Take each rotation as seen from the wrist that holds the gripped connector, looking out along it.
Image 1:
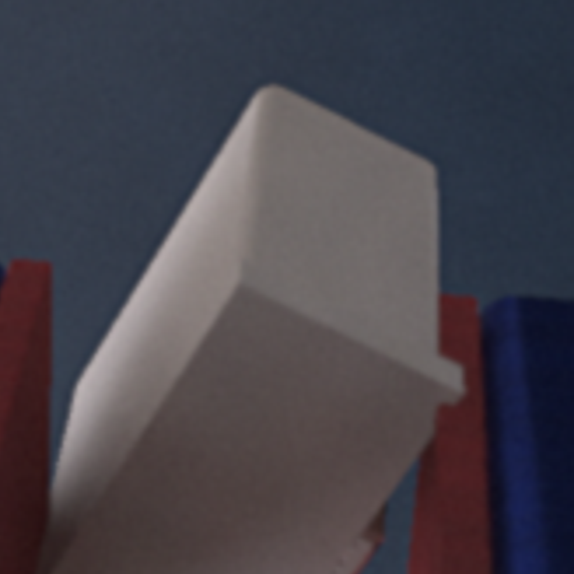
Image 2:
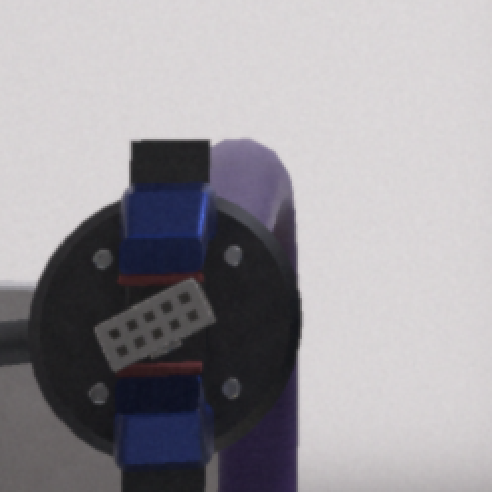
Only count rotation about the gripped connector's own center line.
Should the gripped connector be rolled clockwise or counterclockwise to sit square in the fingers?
counterclockwise
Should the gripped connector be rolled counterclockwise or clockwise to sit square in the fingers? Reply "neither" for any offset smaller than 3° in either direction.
counterclockwise
